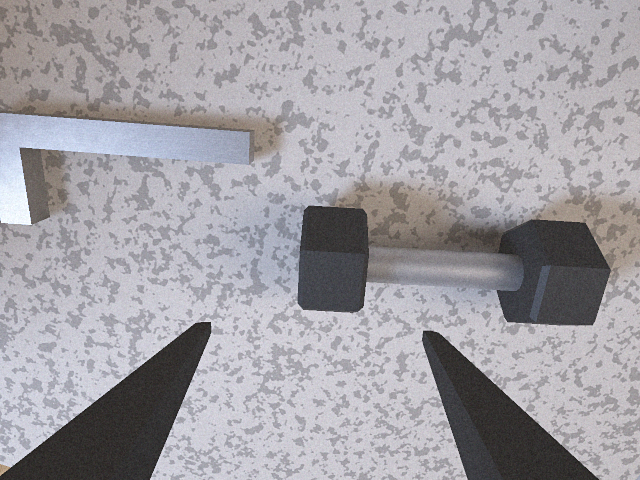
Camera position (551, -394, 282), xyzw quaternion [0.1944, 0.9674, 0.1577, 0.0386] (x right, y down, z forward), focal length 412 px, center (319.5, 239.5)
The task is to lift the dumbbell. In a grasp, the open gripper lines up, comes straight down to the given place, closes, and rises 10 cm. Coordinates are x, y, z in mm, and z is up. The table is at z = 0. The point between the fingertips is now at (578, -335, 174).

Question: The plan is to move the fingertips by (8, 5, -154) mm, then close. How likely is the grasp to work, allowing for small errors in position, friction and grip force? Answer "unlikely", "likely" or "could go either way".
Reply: unlikely
